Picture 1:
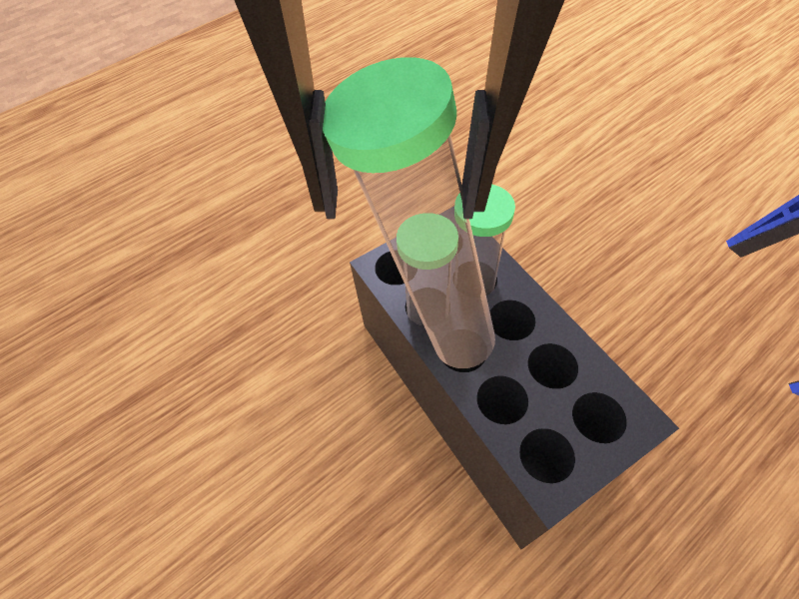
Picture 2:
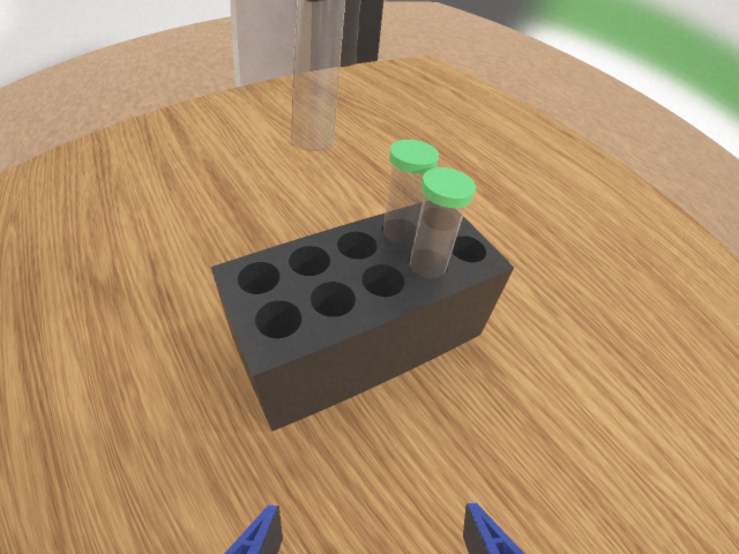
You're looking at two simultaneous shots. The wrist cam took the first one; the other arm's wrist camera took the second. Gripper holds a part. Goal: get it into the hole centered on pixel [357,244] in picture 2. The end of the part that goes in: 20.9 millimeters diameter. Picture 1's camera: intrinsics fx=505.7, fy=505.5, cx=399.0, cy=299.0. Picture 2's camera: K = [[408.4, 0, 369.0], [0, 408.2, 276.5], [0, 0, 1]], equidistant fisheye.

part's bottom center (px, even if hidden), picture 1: [464, 341]
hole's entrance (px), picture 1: [463, 350]
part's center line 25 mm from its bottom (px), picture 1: [452, 304]
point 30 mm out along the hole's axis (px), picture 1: [466, 318]
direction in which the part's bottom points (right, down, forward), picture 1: [0.25, 0.51, 0.82]
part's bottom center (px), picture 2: [312, 144]
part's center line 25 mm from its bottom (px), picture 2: [314, 94]
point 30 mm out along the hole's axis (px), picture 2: [360, 202]
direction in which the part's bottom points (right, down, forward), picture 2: [-0.10, 0.80, 0.59]
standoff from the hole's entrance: 0.0595 m
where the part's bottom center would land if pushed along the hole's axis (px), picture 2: [313, 235]
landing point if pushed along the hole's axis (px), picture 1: [456, 403]

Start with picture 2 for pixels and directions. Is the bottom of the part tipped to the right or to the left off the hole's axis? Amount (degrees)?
1.3° left

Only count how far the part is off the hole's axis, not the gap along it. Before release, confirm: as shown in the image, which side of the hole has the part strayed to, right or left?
Left

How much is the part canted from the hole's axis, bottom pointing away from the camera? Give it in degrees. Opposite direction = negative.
-11.7

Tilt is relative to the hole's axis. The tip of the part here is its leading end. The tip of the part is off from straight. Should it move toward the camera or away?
away

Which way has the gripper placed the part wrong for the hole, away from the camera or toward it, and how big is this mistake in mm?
Away from the camera, 7.0 mm.

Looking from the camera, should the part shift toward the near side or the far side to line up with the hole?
Near side

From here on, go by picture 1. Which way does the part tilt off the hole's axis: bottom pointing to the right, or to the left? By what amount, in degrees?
11.6° right
